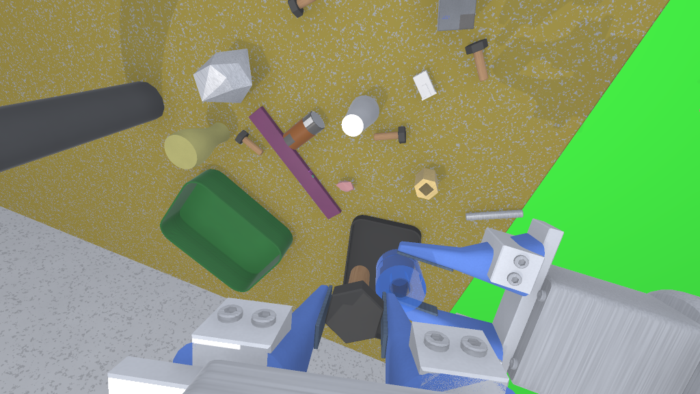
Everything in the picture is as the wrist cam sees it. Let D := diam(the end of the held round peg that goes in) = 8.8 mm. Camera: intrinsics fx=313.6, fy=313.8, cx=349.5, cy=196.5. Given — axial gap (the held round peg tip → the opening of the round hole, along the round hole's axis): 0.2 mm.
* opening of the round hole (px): [400, 289]
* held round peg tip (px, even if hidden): [360, 274]
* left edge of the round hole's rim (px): [390, 289]
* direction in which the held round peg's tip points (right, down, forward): [0.09, -0.14, 0.99]
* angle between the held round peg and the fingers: 1 deg
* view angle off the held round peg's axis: 22 deg
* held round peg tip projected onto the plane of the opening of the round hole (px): [360, 273]

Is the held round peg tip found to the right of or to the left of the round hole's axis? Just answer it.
left

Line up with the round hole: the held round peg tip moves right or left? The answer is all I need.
right

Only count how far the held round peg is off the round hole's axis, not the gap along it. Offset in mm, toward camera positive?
7.3 mm

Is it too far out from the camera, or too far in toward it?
Too far in toward the camera, 7.3 mm.

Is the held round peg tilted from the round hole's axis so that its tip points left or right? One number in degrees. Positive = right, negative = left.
0

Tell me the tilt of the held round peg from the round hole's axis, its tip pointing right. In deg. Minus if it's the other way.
0
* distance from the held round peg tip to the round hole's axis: 1.98 cm
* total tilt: 1 deg
